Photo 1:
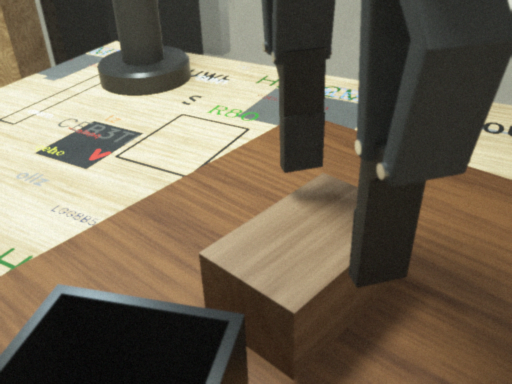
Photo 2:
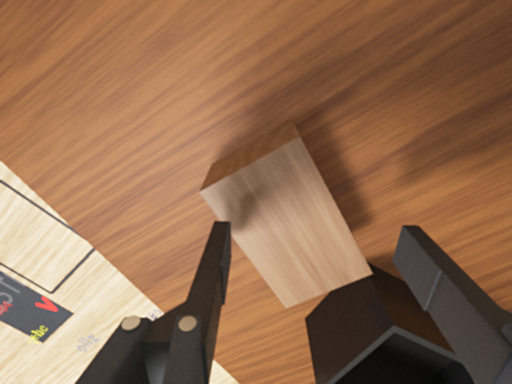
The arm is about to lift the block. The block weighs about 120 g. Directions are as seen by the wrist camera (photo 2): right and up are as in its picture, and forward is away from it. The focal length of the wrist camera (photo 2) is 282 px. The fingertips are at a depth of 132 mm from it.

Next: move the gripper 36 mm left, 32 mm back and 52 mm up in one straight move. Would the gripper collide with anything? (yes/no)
no
